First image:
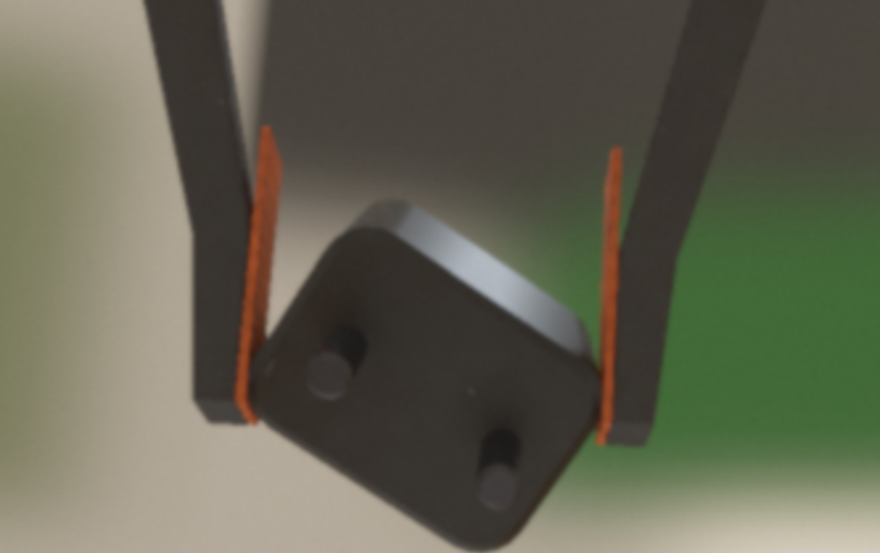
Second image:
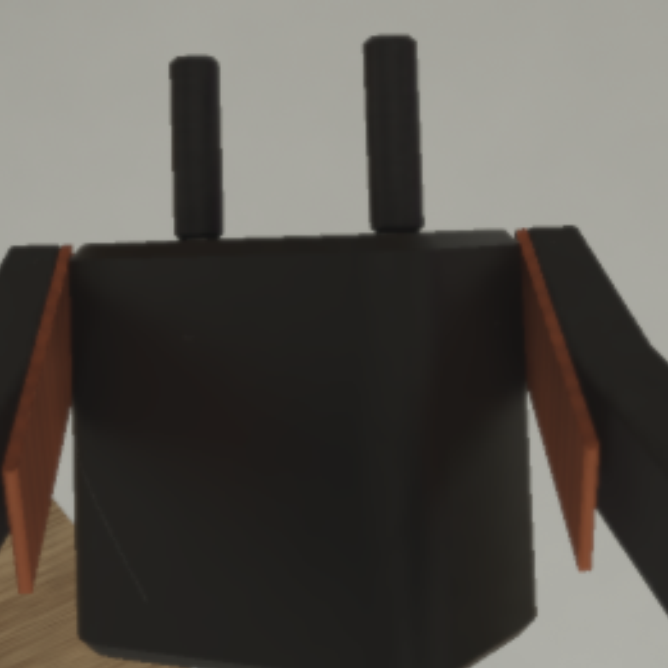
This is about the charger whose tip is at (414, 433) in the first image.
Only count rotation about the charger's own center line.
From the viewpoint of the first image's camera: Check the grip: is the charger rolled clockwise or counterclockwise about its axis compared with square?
Clockwise
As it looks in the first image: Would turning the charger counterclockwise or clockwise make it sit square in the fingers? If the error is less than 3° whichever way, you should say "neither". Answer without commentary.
Counterclockwise
